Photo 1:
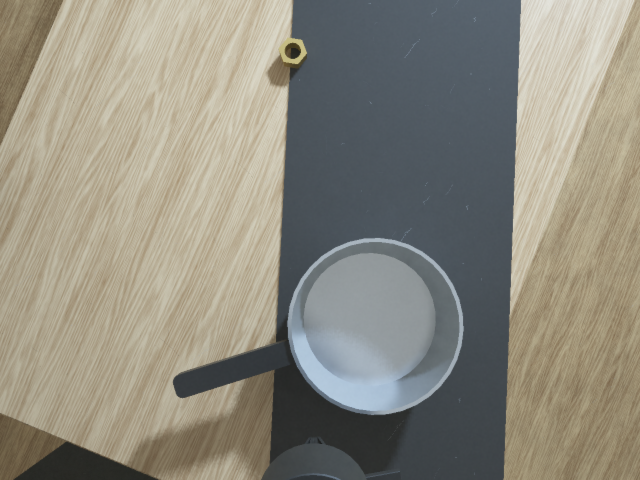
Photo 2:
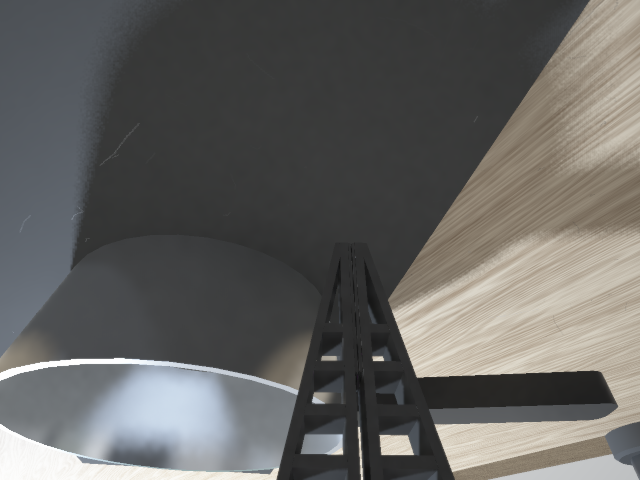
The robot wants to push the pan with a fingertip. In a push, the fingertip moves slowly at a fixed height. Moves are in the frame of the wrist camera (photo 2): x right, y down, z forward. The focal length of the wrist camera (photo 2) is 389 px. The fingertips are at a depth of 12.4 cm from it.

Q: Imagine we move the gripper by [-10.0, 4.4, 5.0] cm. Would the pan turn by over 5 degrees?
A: Yes.

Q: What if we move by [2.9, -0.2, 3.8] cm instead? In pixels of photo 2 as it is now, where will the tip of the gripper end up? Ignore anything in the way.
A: [412, 247]
